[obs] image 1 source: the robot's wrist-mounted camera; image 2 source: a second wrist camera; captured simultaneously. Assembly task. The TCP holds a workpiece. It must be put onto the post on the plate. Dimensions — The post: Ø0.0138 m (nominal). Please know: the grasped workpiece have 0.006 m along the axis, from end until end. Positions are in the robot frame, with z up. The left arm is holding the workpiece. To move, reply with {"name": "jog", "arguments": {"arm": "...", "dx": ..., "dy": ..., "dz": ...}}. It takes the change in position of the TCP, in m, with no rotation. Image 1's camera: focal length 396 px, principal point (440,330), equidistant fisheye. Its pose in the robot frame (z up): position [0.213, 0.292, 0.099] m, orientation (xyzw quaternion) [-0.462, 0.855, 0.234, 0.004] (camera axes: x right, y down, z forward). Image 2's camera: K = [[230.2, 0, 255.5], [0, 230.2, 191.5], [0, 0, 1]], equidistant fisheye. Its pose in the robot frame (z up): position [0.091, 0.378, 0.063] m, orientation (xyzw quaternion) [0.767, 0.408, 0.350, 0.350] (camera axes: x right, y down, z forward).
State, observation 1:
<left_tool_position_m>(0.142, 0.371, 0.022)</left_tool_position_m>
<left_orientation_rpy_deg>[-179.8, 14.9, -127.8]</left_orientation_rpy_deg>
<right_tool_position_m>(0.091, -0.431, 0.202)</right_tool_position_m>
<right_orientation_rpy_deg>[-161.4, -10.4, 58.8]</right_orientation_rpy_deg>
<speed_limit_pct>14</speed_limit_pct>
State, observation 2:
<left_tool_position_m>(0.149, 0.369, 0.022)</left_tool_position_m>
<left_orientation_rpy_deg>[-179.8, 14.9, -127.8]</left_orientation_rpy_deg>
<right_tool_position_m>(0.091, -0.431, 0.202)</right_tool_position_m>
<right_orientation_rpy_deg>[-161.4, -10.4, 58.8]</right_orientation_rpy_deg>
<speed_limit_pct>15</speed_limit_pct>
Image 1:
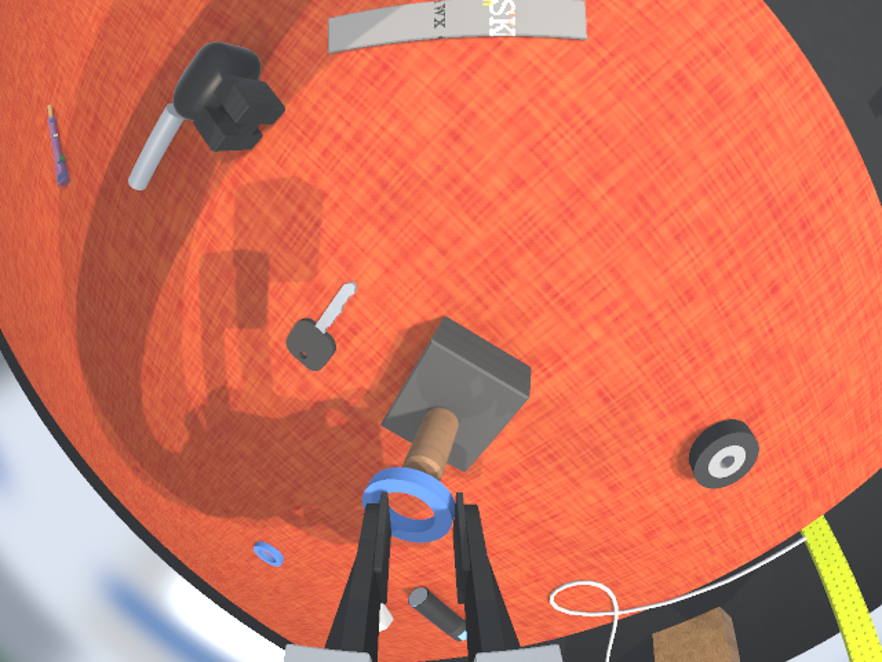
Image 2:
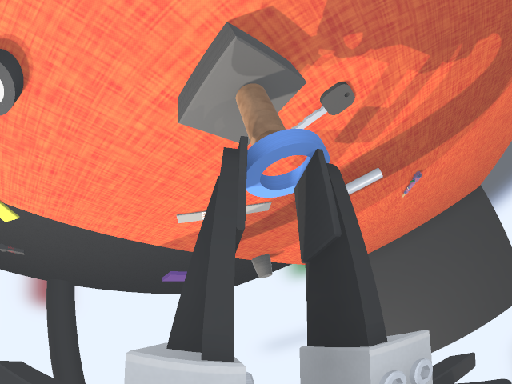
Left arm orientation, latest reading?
[-179.8, 14.9, -127.8]
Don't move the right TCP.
{"name": "jog", "arguments": {"arm": "right", "dx": 0.000, "dy": 0.000, "dz": 0.000}}
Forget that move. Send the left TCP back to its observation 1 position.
{"name": "jog", "arguments": {"arm": "left", "dx": -0.007, "dy": 0.002, "dz": 0.000}}
